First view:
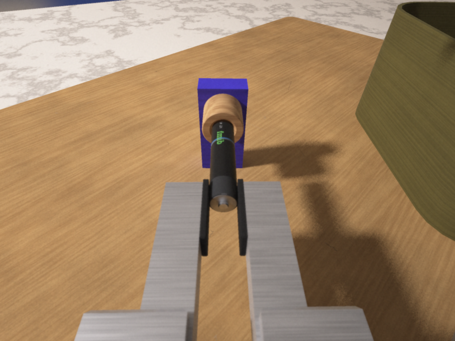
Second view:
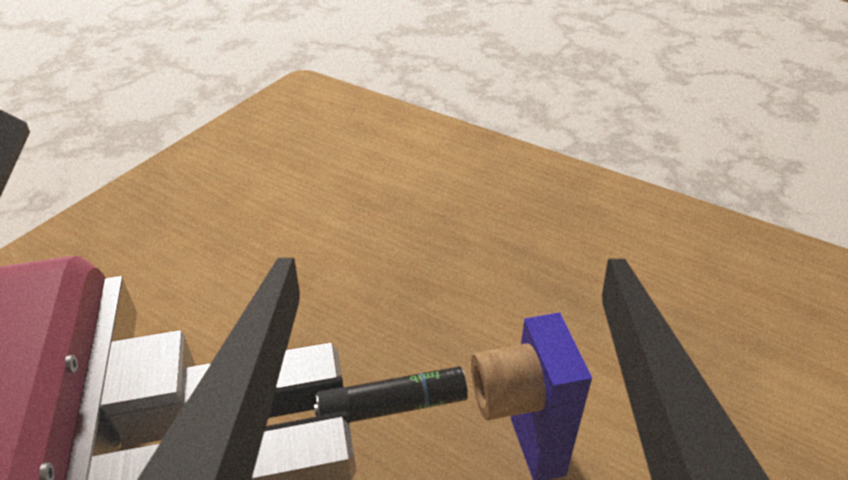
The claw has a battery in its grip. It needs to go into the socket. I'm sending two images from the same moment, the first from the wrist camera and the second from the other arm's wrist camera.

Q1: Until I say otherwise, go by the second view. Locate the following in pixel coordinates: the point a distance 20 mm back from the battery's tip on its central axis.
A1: (399, 395)

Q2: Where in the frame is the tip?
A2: (464, 382)

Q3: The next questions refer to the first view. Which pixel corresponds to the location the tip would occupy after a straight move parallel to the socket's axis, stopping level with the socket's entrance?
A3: (222, 124)

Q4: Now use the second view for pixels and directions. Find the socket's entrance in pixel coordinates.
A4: (479, 386)

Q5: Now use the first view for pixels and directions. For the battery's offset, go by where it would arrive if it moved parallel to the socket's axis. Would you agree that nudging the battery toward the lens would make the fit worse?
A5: Yes

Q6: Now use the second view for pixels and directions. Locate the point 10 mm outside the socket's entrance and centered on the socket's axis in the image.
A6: (447, 392)

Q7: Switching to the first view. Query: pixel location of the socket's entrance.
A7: (222, 130)

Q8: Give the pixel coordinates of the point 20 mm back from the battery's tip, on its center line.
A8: (223, 158)

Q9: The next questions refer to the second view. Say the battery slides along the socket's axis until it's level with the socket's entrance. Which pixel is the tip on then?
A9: (479, 380)

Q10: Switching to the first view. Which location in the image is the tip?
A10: (222, 130)

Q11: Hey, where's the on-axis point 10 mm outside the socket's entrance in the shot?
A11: (223, 142)

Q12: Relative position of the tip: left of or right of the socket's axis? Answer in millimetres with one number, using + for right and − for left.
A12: 0.0
